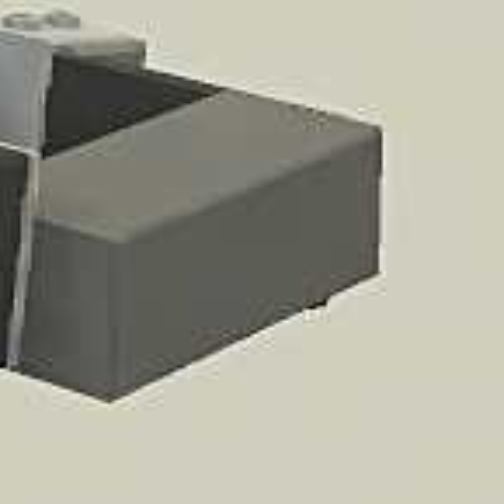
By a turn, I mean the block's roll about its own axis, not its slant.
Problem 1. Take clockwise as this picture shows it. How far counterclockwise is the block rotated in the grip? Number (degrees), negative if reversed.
10.4

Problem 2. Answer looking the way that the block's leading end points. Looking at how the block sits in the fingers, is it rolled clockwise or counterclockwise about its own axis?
clockwise

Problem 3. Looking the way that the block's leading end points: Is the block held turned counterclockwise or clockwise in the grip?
clockwise

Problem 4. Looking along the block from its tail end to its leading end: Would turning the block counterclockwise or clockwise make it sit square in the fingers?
counterclockwise
